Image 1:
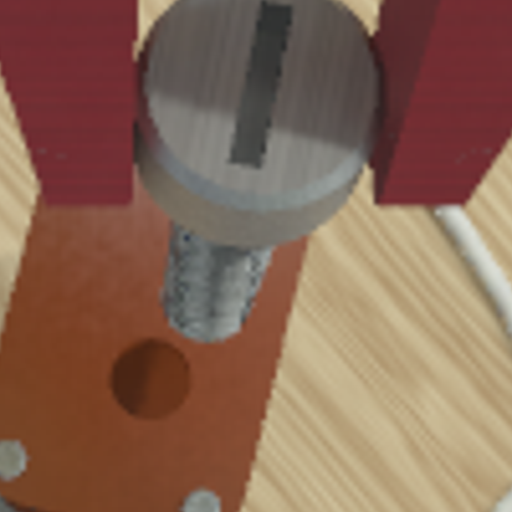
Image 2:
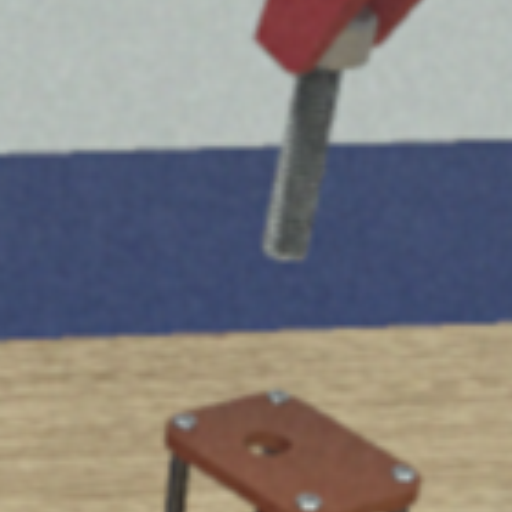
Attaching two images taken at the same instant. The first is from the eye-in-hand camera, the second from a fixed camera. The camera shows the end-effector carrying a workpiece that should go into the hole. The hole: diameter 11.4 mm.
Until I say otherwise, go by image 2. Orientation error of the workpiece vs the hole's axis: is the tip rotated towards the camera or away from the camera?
Away

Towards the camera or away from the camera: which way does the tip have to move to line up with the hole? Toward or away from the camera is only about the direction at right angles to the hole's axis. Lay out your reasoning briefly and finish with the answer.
Tip at (284, 250), hole at (267, 443)
Gap along the axis ≈ 48.5 mm
Pushed straight in, it lands at (260, 451)
Its miss has a component of 9.4 px towards the camera
Scale that way ≈ 2.01 px/mm
Offset = 9.4 / 2.01 = 4.7 mm
Answer: Away

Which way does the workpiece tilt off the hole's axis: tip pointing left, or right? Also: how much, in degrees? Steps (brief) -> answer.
Tip at (284, 250)
30 mm back along its center line: (309, 123)
If it were straight, that would be at (299, 118)
The difference has a component of 10.3 px right
At about 4.78 px/mm, that's 10.3 / 4.78 = 2.2 mm
Its tail end leans asin(2.2 / 30) = 4° that way, so its tip points left
Answer: 4 degrees left
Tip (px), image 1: (206, 300)
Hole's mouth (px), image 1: (150, 379)
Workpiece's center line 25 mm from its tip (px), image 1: (226, 223)
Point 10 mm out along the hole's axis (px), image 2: (271, 402)
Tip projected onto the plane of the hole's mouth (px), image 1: (183, 368)

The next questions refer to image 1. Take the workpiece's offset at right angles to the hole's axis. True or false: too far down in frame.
False

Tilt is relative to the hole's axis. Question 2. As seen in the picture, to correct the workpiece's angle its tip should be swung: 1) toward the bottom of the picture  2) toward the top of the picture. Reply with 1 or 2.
2

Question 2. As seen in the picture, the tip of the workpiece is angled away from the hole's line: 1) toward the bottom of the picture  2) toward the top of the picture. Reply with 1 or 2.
1
